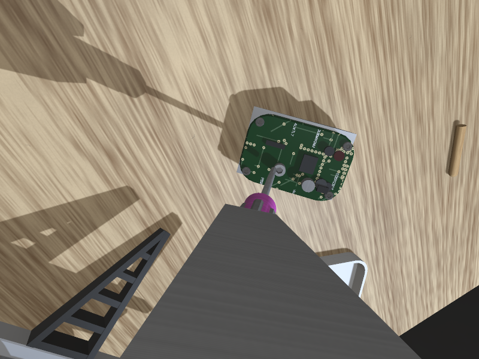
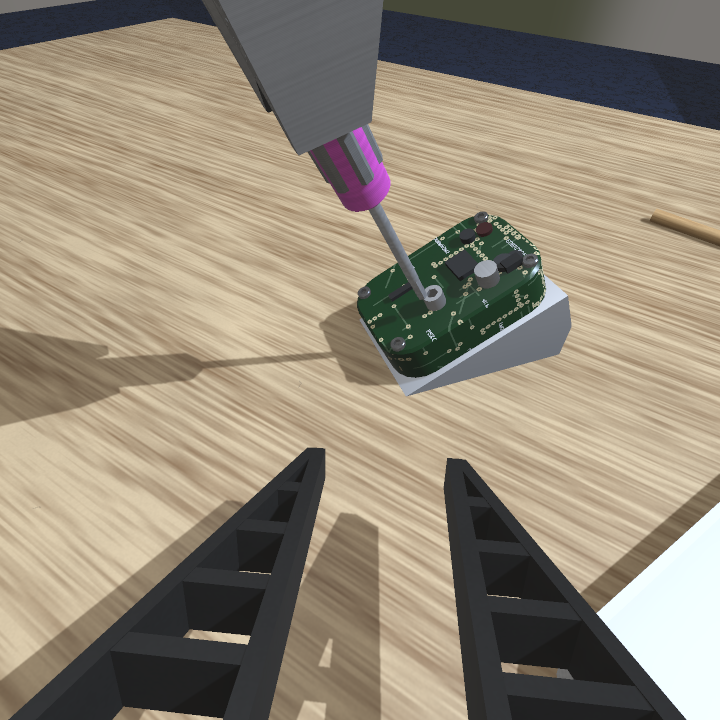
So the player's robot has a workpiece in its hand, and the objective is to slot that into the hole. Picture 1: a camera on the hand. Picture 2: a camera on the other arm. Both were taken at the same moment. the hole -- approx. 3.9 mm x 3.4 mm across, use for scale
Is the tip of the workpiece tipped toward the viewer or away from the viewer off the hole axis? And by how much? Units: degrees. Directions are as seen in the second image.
7.2° away
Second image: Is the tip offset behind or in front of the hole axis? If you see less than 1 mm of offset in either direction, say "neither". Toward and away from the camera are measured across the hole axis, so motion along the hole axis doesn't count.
neither
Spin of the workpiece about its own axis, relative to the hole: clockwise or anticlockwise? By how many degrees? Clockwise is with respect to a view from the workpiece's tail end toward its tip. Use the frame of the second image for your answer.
Hard to tell from this view: probably between 25.0° clockwise and 6.0° anticlockwise. A closer look or another angle would help.
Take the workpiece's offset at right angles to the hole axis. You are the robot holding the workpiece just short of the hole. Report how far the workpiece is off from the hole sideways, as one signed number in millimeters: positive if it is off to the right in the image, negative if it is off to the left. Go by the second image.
-3 mm
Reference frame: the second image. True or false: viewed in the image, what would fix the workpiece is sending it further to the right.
True
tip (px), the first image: (273, 169)
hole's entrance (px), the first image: (279, 170)
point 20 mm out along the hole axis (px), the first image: (279, 179)
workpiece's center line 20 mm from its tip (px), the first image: (269, 182)
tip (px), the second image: (422, 296)
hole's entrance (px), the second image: (431, 293)
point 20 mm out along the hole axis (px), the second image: (412, 249)
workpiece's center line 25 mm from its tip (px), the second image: (396, 248)
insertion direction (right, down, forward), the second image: [0.40, 0.53, 0.75]
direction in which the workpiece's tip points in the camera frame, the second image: [0.39, 0.42, 0.82]
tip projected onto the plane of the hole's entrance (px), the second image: (423, 298)
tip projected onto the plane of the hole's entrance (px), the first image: (273, 168)
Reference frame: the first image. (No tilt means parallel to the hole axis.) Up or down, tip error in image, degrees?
Up 5.8°
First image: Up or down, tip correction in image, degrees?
Down 5.8°
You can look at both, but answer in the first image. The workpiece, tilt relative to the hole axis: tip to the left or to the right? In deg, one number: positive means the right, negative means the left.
4.6
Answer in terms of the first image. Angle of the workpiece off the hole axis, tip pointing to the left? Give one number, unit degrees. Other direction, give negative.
-4.6
